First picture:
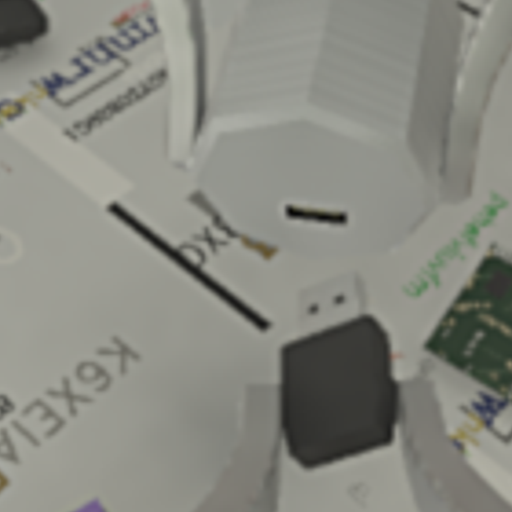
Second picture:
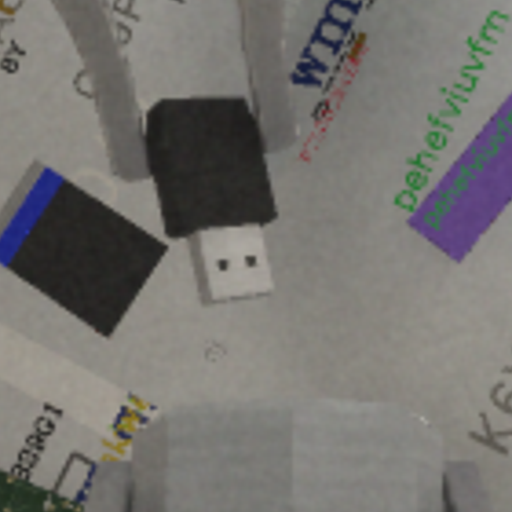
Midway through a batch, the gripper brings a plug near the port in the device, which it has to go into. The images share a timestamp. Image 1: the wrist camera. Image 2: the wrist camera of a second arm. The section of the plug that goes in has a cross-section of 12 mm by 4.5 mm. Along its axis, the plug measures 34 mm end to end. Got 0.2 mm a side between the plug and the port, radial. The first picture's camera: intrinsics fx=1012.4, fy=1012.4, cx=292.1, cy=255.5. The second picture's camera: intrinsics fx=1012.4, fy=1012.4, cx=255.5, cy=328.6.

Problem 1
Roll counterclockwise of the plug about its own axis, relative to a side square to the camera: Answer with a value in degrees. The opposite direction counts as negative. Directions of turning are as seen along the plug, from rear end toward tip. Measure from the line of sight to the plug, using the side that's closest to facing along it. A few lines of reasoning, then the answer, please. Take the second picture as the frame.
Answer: Across its tip, its midline runs from (206, 304) to (268, 294)
Square to the camera, that would run from (202, 307) to (273, 291)
So it's rolled about 30° counterclockwise
=> 30

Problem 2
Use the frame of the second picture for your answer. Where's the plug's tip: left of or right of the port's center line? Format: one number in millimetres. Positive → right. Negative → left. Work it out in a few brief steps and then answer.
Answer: Tip at (238, 299), port at (278, 427)
Gap along the axis ≈ 20.2 mm
Pushed straight in, it lands at (237, 420)
Its miss has a component of 40.6 px left
Scale that way ≈ 6.09 px/mm
Offset = 40.6 / 6.09 = 6.7 mm
=> -6.7

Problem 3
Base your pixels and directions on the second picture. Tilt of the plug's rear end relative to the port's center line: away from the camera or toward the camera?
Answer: Toward

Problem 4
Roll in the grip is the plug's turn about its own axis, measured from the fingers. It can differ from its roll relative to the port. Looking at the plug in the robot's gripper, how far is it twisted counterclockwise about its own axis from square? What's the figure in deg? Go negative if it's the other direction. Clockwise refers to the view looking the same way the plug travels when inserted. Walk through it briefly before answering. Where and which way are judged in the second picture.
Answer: Across its tip, its midline runs from (206, 304) to (268, 294)
Square in the fingers, that would run from (202, 306) to (273, 291)
So it's rolled about 28° counterclockwise
=> 28

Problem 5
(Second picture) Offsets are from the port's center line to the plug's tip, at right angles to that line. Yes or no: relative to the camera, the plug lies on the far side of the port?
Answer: No

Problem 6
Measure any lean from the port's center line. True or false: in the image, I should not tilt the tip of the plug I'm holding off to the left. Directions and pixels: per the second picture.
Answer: False

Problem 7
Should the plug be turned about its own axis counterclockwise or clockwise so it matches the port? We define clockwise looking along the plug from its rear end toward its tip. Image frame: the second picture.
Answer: Clockwise
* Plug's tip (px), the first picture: (331, 286)
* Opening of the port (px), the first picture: (315, 214)
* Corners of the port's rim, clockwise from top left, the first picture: (284, 203), (346, 211), (346, 226), (285, 217)
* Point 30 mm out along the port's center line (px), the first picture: (286, 347)
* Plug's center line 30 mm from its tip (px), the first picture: (339, 428)
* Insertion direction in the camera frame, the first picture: [0.19, -0.83, 0.53]
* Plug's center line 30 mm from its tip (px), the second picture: (200, 125)
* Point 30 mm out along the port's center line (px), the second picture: (277, 256)
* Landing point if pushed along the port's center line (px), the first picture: (349, 197)

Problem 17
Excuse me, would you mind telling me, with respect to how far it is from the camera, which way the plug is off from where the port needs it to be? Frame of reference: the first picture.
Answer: Too near the camera

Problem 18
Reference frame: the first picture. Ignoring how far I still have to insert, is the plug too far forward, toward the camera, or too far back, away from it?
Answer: It's too far forward.
